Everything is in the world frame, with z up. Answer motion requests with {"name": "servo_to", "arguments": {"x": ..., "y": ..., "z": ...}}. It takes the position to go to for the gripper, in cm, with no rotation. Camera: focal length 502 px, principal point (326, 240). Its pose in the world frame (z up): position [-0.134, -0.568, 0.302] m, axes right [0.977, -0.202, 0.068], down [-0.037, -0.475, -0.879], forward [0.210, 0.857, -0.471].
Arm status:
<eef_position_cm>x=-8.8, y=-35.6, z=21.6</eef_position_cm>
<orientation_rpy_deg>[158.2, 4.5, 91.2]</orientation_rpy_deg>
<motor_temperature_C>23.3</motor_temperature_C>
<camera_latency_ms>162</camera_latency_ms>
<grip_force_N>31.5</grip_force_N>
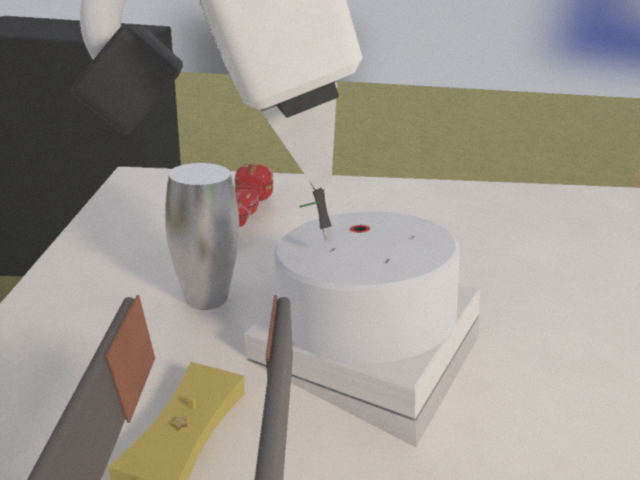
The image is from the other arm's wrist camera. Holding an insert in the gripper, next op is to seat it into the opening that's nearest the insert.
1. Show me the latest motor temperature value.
23.3 C
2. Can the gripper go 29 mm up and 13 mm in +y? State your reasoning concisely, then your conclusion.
Now at x=-8.8, y=-35.6, z=21.6
Move by x=0.0, y=1.3, z=2.9
x: -8.8 + 0.0 = -8.8
y: -35.6 + 1.3 = -34.3
z: 21.6 + 2.9 = 24.5
So: {"name": "servo_to", "arguments": {"x": -8.8, "y": -34.3, "z": 24.5}}
